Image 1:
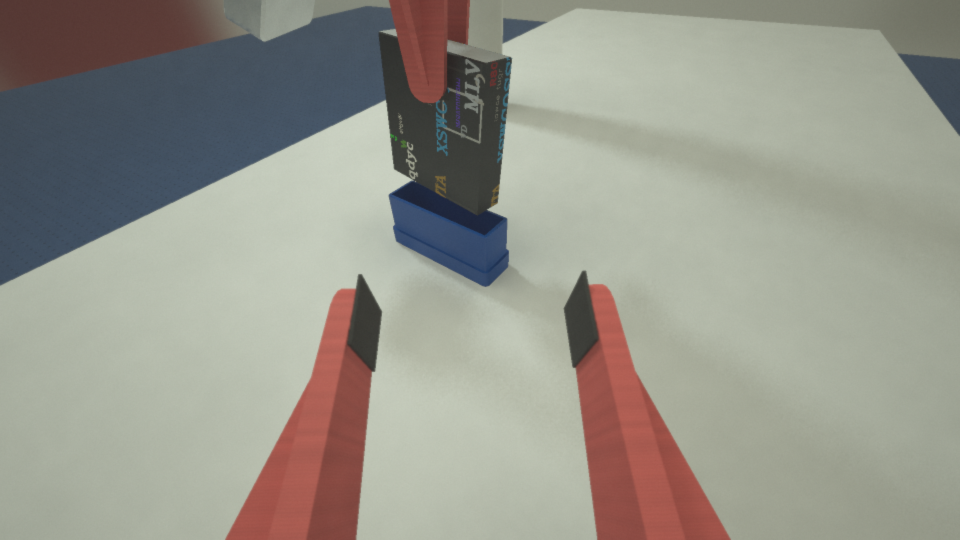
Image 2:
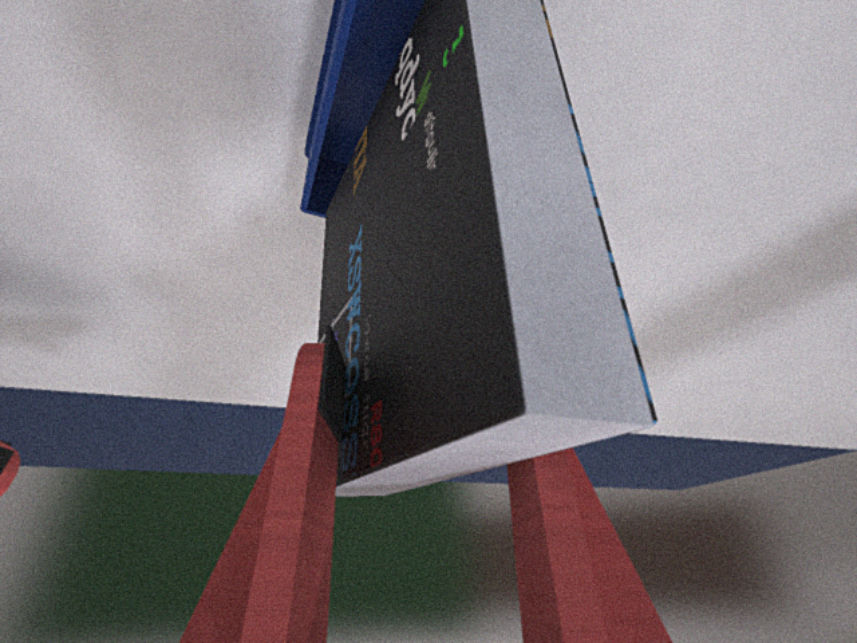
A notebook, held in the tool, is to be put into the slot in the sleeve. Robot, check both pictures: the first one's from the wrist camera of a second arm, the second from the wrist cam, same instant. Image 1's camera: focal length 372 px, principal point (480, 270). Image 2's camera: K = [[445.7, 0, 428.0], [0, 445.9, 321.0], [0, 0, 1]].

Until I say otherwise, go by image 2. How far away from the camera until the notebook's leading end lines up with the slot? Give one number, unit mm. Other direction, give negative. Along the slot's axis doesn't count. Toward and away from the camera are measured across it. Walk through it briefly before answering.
Image 2: leading end at (407, 127), slot at (369, 120)
Image 1: leading end at (443, 186), slot at (445, 205)
Let g be the gap along the axis, d the offset away from image 2's camera, and s the offset to the right in image 2
s ≈ 10.7 mm
In image 2 it looks 0.3 mm out along the axis: 0.59 g + 0.8 d - 0.05 s = 0.3
In image 1 it looks 14.1 mm out along the axis: 0.83 g - 0.26 d + 0.49 s = 14.1
Solving: g = 8.9 mm, d = -5.5 mm
So: +5.5
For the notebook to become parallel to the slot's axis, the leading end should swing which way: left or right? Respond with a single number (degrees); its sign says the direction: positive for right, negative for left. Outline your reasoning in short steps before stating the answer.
Leading end at (407, 127)
50 mm back along its center line: (414, 286)
If it were straight, that would be at (406, 277)
The difference has a component of 8.7 px right
At about 4.54 px/mm, that's 8.7 / 4.54 = 1.9 mm
Its tail end leans asin(1.9 / 50) = 2° that way, so its leading end points left
So: +2
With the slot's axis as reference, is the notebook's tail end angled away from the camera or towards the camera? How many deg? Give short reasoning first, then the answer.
Leading end at (407, 127)
50 mm back along its center line: (414, 286)
If it were straight, that would be at (406, 277)
The difference has a component of 8.4 px away from the camera
At about 2.62 px/mm, that's 8.4 / 2.62 = 3.2 mm
Its tail end leans asin(3.2 / 50) = 4° that way, so its leading end points towards the camera
So: away, 4°
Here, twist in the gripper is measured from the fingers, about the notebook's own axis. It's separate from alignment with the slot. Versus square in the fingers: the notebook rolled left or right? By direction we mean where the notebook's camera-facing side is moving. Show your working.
Across its leading end, its midline runs from (373, 114) to (439, 139)
Square in the fingers, that would run from (371, 128) to (444, 126)
So it's rolled about 27° right
So: right
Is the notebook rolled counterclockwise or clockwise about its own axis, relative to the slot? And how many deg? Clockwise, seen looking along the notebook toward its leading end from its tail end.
clockwise, 5°
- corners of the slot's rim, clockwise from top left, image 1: (391, 194), (412, 181), (504, 218), (484, 235)
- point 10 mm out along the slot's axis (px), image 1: (443, 193)
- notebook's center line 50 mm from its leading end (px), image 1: (442, 116)
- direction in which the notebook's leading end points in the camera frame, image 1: [-0.05, 0.73, 0.68]
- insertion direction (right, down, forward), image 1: [0.02, 0.72, 0.69]
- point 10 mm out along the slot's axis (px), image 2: (368, 143)
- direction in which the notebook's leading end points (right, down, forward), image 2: [-0.05, -0.90, 0.44]
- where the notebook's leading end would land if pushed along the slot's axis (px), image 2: (408, 106)
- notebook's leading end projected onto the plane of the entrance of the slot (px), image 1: (444, 196)
